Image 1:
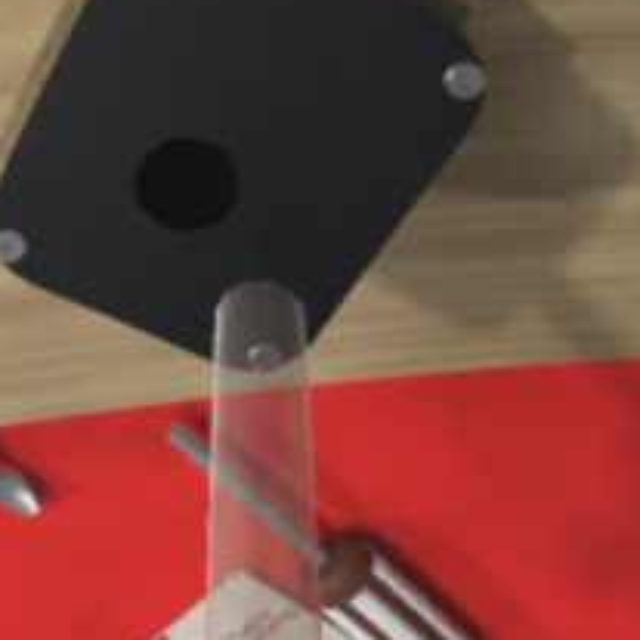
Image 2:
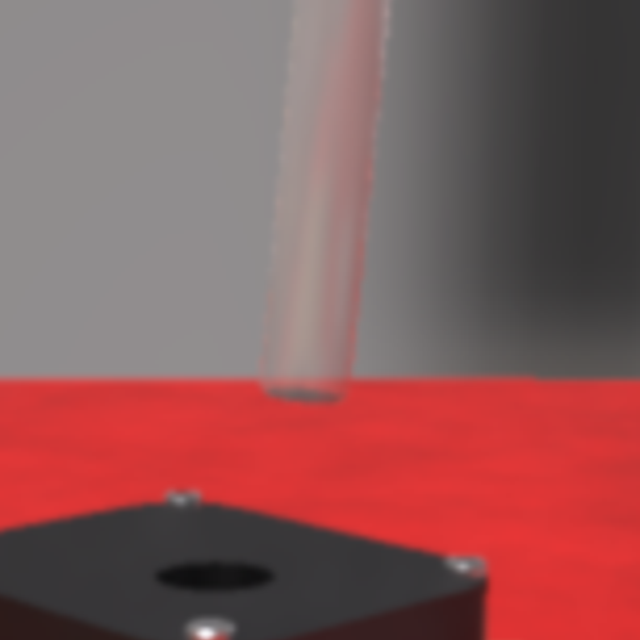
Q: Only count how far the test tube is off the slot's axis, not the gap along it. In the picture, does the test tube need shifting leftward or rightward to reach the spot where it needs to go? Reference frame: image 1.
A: It needs shifting leftward.

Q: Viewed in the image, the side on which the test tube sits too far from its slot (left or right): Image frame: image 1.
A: Right

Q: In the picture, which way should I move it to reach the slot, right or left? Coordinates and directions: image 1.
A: left

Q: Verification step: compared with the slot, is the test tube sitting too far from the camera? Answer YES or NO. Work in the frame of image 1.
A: YES

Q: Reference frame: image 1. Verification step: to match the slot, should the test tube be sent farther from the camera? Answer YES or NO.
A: NO

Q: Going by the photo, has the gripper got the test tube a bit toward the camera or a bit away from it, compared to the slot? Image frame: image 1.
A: A bit away from the camera, 8.2 mm.

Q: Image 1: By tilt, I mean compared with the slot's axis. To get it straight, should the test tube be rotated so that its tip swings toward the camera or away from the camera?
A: Away from the camera
